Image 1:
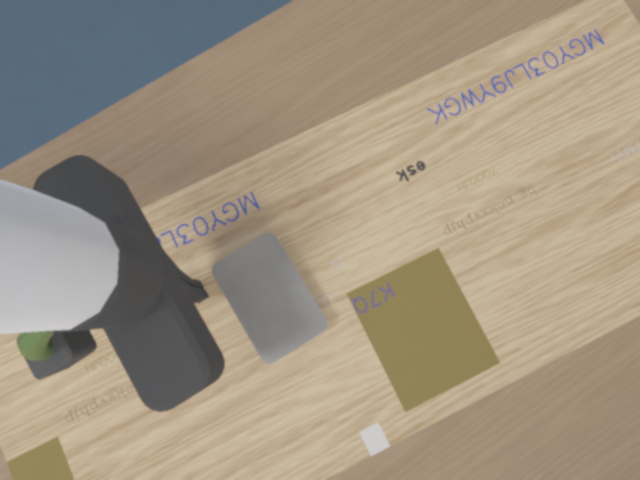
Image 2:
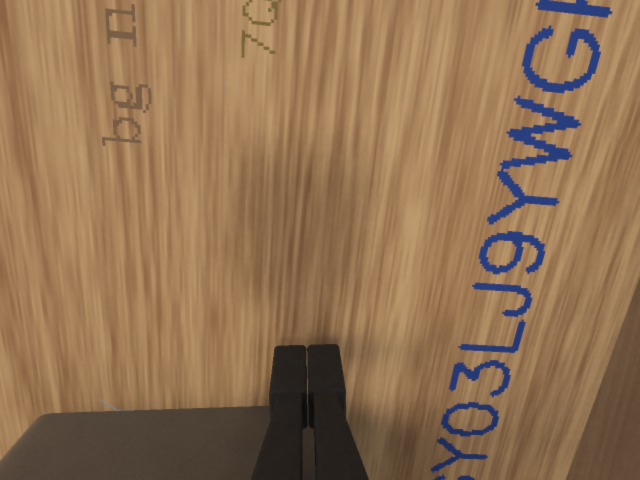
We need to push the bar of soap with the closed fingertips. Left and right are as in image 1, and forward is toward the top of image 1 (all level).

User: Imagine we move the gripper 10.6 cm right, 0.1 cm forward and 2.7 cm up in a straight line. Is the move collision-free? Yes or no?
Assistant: No
